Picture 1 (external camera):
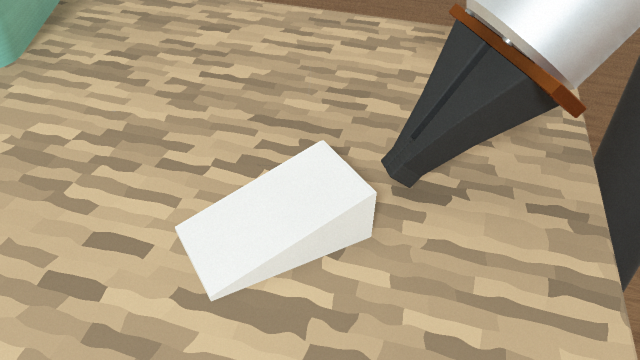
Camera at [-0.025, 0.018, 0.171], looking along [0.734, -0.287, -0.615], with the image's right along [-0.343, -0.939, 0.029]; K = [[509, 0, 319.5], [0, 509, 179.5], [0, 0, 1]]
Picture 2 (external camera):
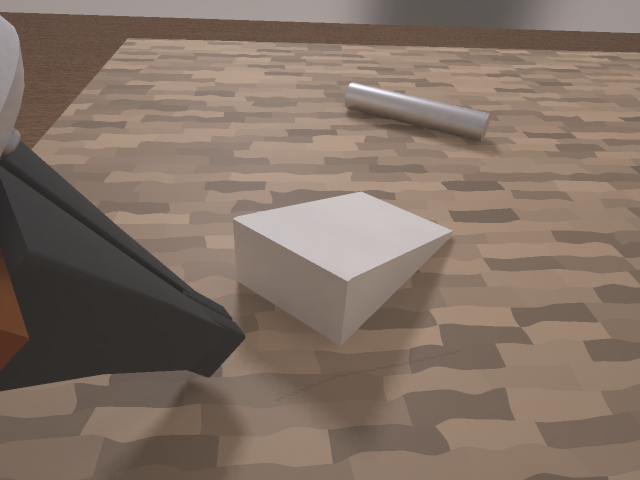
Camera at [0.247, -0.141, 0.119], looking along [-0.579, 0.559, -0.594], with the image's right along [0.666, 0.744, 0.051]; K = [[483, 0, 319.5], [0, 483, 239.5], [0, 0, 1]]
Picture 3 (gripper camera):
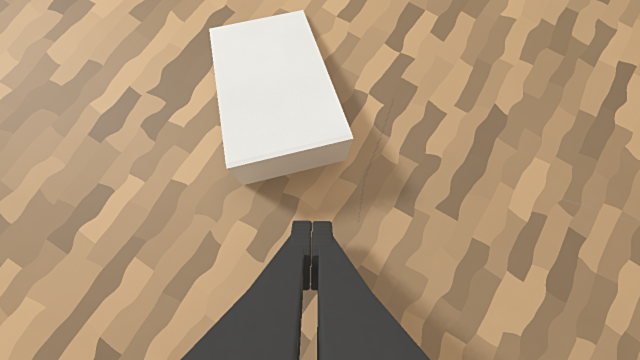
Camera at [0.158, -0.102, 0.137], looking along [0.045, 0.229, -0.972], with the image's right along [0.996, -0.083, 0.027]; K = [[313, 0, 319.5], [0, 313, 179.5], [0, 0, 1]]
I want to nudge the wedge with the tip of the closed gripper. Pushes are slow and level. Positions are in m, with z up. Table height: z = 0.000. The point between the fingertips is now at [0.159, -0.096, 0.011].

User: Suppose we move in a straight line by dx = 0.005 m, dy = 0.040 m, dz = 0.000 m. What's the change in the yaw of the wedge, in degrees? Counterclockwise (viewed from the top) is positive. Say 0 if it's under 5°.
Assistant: 9

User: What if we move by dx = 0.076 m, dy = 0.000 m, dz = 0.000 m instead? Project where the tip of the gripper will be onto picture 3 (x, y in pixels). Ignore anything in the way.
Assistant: [498, 221]
